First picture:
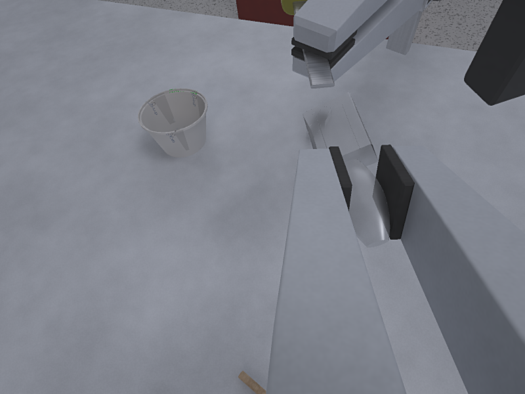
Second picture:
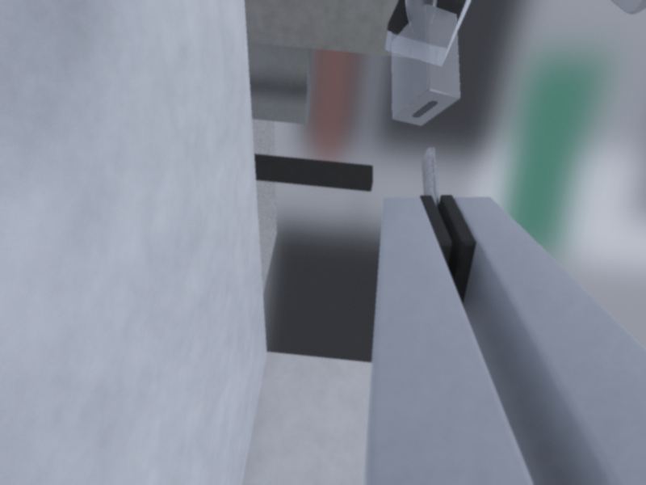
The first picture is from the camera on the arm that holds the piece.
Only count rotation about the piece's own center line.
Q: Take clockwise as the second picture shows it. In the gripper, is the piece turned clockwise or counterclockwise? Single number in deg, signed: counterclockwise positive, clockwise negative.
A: -24
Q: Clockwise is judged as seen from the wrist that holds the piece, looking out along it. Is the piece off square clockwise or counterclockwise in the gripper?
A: counterclockwise
